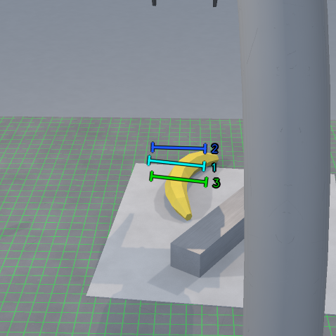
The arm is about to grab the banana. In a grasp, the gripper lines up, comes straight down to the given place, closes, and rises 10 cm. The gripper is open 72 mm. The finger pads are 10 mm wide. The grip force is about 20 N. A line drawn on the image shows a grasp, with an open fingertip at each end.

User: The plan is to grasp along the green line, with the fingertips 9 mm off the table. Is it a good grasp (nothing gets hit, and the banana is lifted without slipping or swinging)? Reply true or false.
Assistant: true
